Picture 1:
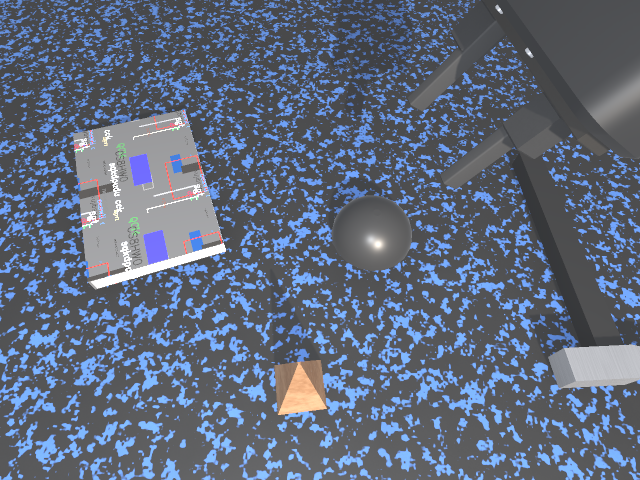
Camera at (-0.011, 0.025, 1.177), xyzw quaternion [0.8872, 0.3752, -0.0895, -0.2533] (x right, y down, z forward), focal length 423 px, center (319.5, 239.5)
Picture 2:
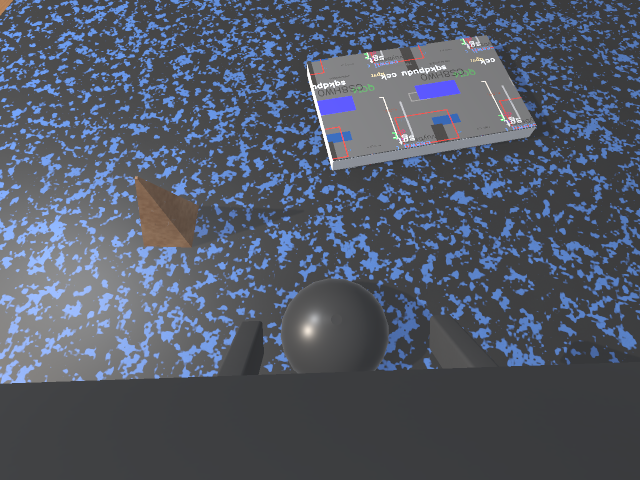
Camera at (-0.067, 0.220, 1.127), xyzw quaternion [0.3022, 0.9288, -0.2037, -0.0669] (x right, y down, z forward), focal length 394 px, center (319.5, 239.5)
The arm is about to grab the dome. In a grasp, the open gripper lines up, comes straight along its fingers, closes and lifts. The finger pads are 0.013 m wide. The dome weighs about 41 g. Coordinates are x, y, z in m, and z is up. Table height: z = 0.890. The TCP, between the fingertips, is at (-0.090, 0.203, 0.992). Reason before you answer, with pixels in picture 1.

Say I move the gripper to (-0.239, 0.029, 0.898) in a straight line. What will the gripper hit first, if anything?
Path of the gripper's tip: (429, 141) to (101, 240)
Height above the table: 0.102 m to 0.008 m
After 0.228 m, a finger hits the notebook at (128, 270).
Answer: The notebook
